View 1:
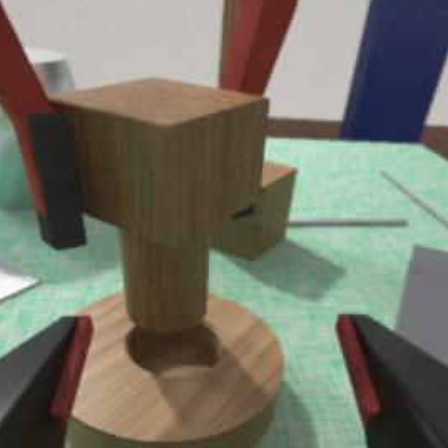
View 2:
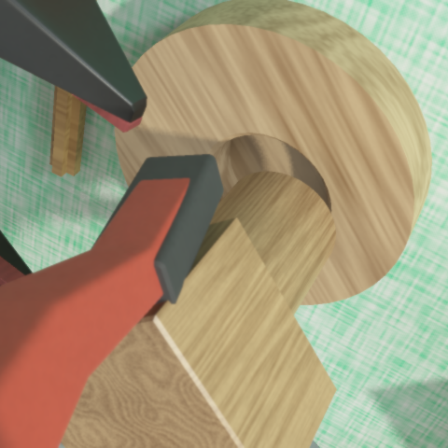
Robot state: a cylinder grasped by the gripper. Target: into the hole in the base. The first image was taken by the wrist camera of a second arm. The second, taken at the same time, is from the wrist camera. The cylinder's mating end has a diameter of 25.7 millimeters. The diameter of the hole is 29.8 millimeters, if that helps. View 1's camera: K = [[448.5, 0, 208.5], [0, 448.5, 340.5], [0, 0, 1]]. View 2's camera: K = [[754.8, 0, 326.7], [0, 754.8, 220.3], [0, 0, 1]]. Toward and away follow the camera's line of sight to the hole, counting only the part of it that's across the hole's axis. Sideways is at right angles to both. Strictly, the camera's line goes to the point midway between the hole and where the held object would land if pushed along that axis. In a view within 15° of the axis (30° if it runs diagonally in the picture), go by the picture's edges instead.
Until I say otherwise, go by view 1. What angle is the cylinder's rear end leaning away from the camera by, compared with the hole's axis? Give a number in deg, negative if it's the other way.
-1
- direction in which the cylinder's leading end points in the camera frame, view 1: [-0.03, 0.77, 0.63]
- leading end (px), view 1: [167, 307]
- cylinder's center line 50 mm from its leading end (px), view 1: [161, 140]

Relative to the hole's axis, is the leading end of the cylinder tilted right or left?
right
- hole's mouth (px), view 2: [265, 195]
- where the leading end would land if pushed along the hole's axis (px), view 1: [166, 329]
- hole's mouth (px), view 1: [175, 342]
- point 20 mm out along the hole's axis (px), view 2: [226, 246]
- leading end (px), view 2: [280, 223]
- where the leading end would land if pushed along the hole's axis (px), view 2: [295, 201]
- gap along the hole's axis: 9 mm
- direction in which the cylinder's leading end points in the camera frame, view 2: [0.34, -0.53, 0.77]

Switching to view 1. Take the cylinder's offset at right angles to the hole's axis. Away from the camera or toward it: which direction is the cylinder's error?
Away from the camera.

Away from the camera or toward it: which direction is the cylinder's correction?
Toward the camera.
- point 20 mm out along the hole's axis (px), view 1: [176, 288]

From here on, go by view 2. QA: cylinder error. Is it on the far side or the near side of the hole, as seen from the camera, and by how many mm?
Near side, 4 mm

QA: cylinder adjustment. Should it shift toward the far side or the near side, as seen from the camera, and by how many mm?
Far side, 4 mm
